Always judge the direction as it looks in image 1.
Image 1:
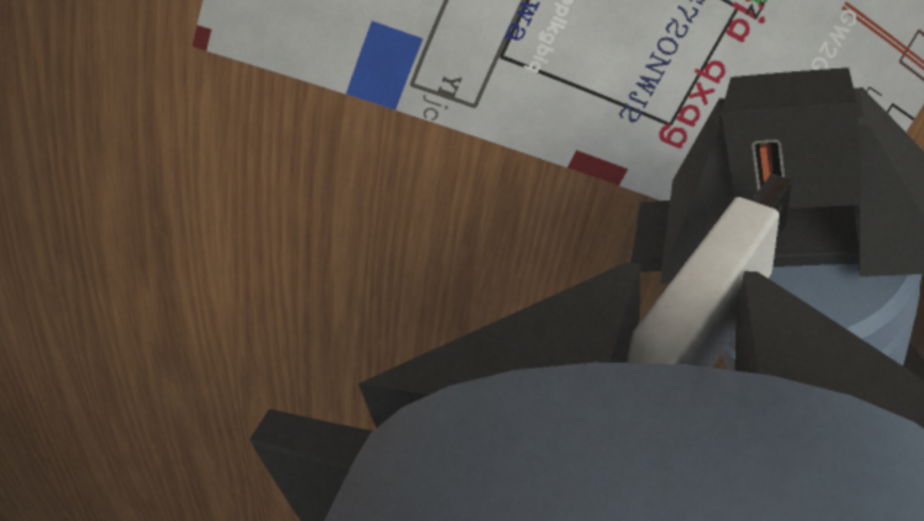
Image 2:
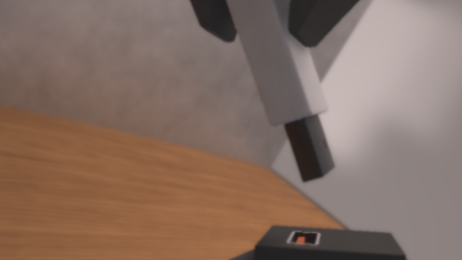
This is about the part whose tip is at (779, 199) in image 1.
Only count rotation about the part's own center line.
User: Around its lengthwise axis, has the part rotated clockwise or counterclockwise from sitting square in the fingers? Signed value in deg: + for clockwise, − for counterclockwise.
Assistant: -3
